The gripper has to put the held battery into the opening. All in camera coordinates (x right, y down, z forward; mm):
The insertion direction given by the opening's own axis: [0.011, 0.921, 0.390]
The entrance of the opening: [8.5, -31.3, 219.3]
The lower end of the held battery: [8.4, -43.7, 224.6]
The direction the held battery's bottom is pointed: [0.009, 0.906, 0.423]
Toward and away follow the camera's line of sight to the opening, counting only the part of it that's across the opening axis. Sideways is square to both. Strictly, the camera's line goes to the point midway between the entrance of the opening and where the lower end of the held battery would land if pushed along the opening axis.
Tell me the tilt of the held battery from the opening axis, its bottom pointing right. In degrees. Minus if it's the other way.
0
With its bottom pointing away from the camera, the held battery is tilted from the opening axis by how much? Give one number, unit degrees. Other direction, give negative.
2
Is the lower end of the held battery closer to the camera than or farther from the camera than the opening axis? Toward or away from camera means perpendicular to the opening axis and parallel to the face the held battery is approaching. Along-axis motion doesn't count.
farther
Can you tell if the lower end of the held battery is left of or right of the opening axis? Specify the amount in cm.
left, 0.04 cm
